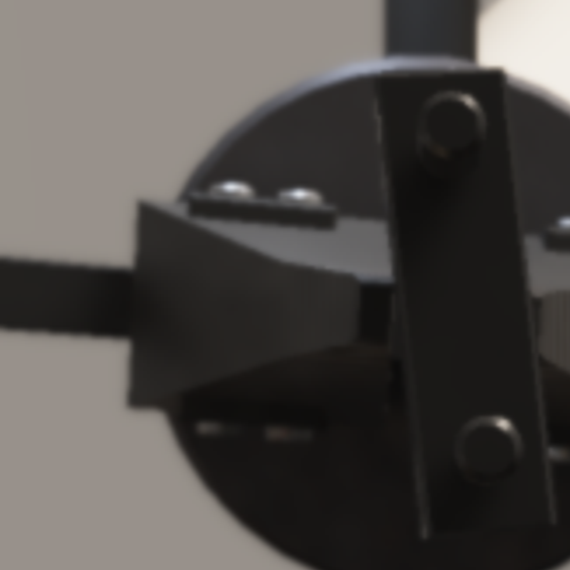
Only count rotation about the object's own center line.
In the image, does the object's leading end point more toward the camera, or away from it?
Toward
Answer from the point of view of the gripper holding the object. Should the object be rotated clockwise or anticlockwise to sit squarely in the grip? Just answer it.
Anticlockwise
